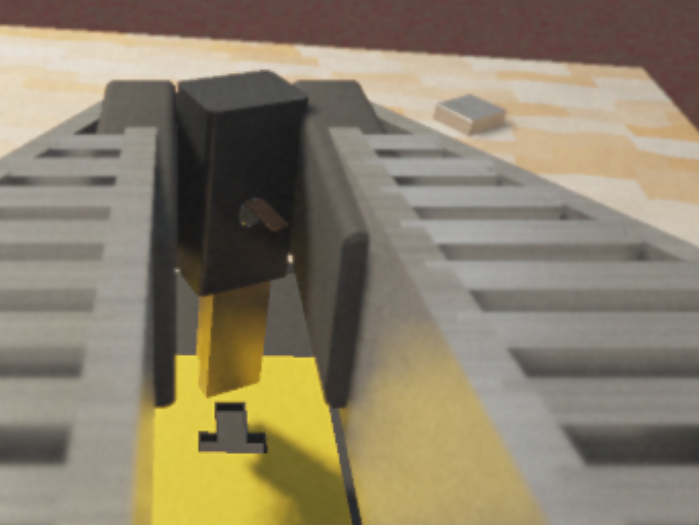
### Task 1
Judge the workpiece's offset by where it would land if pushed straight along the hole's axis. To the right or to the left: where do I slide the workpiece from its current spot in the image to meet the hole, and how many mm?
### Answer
To the right, 2 mm
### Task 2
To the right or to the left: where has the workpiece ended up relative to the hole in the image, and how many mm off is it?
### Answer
To the left, 2 mm
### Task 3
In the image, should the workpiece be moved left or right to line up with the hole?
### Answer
Right
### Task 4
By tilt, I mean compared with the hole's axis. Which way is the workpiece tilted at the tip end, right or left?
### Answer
Left
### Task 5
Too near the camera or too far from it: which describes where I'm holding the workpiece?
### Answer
Too far from it.
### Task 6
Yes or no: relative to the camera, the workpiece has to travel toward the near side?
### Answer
Yes
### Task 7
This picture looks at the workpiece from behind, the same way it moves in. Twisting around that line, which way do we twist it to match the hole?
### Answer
Clockwise.
